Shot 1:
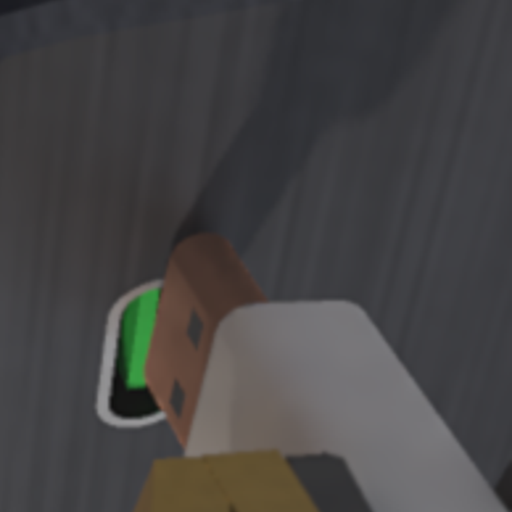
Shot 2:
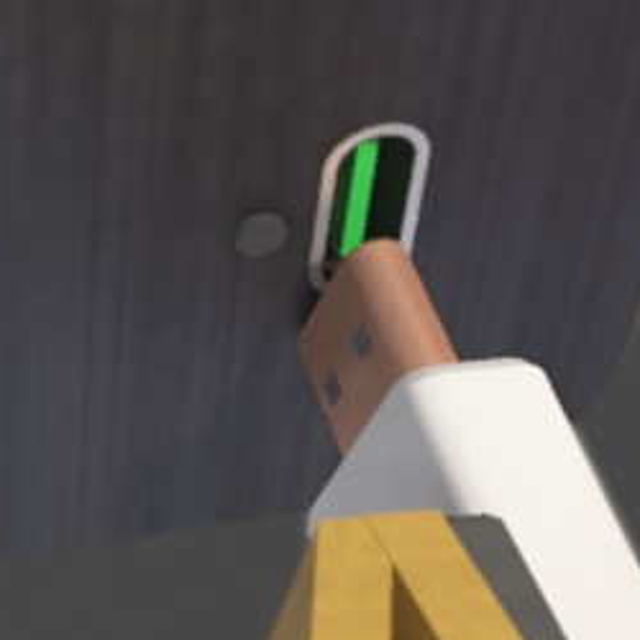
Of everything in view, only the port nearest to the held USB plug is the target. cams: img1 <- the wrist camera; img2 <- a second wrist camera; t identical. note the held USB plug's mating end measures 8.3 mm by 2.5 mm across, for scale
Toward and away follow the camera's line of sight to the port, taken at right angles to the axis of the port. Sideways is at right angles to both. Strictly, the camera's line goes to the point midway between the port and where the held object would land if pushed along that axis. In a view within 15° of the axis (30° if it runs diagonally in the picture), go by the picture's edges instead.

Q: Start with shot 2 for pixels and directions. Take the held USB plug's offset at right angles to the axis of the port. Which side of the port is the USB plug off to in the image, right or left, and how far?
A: Left, 2.2 mm
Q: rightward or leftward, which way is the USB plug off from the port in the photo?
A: leftward
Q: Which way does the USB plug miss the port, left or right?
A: left
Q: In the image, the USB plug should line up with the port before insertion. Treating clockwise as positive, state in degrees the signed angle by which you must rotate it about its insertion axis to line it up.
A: -9°
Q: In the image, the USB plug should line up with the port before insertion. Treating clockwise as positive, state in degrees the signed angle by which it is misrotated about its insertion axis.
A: +9°
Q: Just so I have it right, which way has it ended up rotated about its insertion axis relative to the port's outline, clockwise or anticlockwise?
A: Clockwise
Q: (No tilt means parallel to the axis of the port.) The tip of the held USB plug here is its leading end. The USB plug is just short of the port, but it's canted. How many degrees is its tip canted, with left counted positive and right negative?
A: -4°
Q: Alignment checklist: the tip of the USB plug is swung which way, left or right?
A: right
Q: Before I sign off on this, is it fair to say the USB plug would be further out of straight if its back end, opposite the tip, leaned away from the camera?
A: Yes
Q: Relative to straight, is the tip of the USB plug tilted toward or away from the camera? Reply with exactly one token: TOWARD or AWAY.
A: TOWARD
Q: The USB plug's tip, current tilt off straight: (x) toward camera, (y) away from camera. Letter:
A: x
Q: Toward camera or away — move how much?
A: 3.2 mm toward the camera.
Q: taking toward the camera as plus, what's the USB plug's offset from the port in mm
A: -3.2 mm
